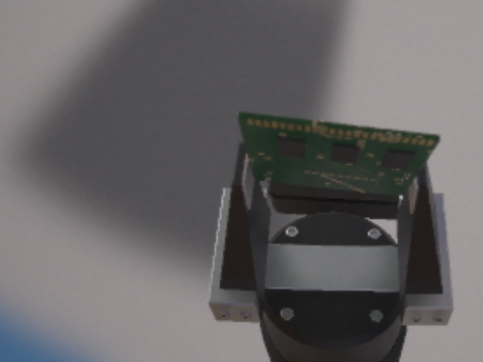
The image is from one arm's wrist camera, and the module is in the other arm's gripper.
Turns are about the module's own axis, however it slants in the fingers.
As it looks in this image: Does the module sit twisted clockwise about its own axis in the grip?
Yes

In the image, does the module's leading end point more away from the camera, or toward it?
Toward

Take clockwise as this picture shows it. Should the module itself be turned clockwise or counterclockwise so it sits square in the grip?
Counterclockwise
